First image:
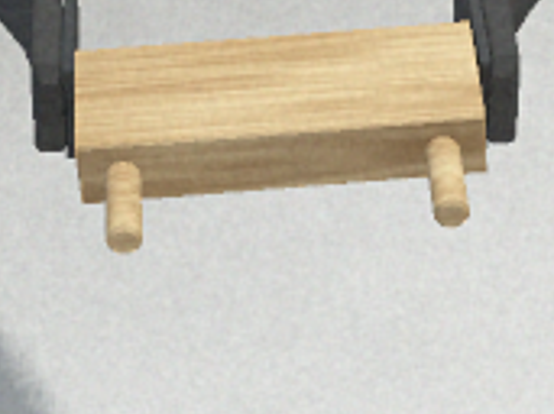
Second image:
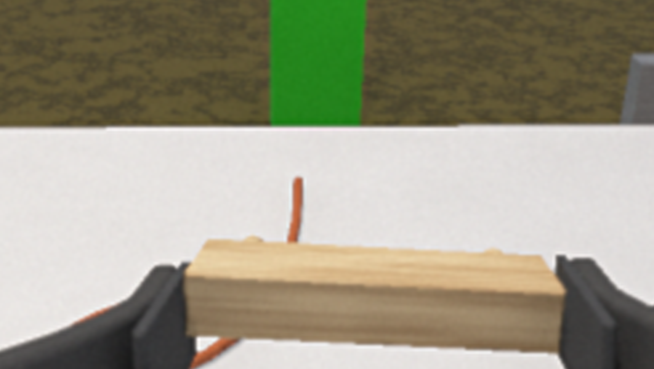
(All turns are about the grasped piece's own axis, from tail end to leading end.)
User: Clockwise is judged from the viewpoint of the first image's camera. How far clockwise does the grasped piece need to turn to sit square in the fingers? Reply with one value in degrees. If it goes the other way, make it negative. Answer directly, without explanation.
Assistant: 4
